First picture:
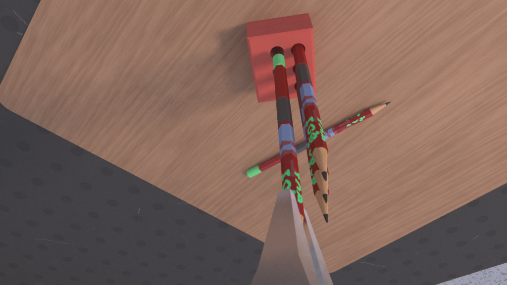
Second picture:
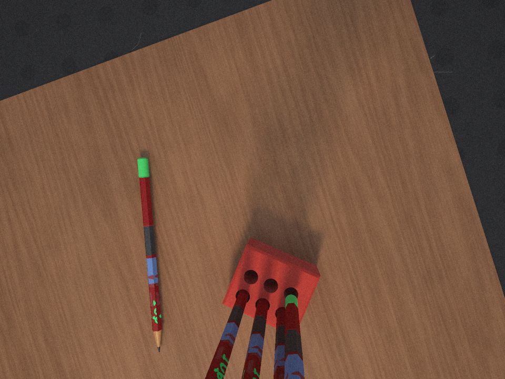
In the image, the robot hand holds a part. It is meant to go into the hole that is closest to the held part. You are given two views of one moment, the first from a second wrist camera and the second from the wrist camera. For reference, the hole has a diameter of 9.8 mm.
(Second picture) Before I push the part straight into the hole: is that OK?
Yes. It's lined up and straight, so slide it straight in.

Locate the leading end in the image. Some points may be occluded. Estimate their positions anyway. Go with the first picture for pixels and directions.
(278, 58)

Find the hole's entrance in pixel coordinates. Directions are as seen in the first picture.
(277, 52)

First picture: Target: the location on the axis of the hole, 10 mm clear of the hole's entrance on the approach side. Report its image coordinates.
(277, 59)

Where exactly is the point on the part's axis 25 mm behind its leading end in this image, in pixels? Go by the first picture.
(280, 77)

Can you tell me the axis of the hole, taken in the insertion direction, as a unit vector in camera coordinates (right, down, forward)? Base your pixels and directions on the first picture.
[0.00, -0.65, 0.76]

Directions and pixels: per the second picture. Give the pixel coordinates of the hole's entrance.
(290, 294)

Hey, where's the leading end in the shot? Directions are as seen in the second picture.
(291, 300)

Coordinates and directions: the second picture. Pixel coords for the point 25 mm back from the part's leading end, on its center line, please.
(291, 315)

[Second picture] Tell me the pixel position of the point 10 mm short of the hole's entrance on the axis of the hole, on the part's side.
(291, 299)

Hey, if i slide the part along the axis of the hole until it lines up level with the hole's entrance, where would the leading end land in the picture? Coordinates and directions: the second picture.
(290, 295)

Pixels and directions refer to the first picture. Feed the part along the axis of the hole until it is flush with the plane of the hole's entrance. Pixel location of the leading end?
(277, 52)

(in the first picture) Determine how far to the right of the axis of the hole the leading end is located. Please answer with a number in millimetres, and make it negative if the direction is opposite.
0.5
